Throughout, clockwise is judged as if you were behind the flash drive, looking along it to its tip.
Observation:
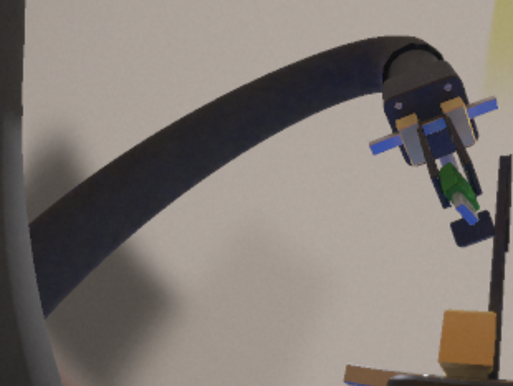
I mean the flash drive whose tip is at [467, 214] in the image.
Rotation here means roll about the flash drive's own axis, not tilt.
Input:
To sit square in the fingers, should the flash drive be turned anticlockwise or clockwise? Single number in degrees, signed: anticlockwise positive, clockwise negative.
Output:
19

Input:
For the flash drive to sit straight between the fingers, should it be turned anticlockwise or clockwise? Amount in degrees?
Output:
Anticlockwise, 19°

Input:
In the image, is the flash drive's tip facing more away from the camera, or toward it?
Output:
Toward
